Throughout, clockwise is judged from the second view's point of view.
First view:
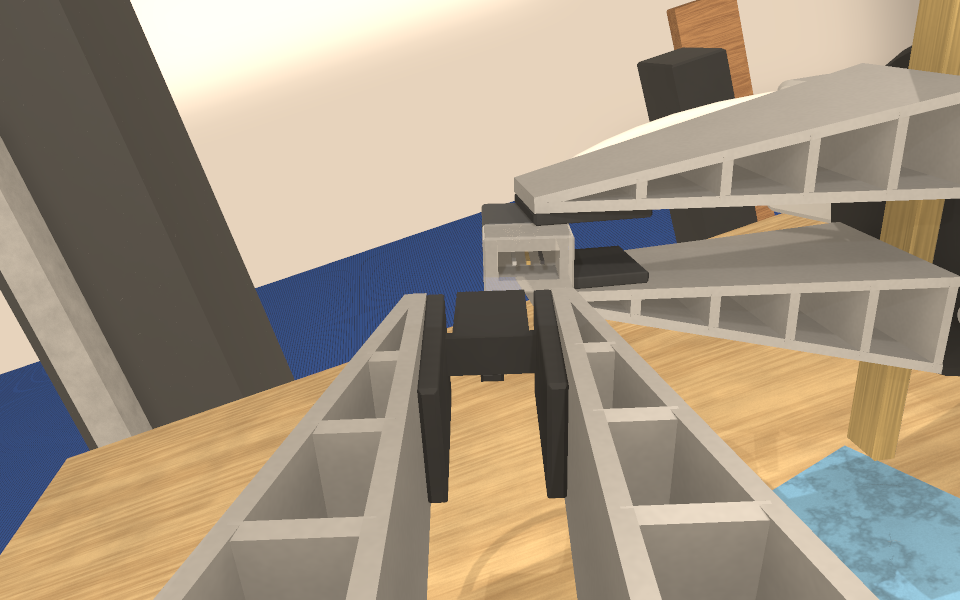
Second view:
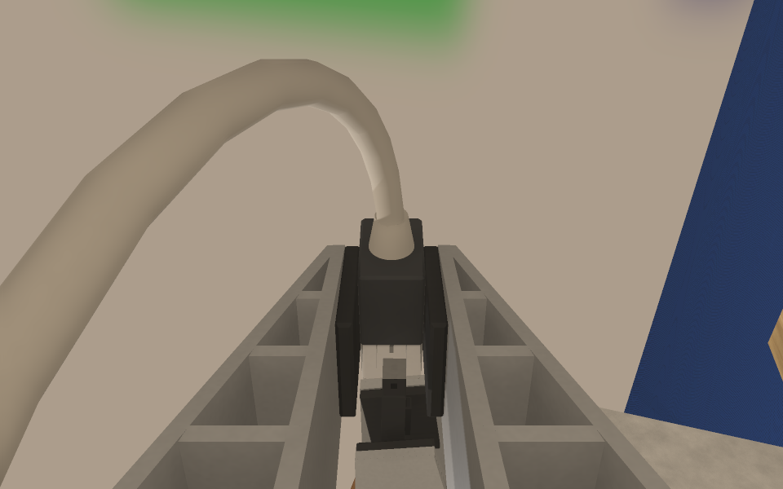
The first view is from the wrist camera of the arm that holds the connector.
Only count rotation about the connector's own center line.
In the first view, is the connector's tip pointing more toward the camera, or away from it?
Away
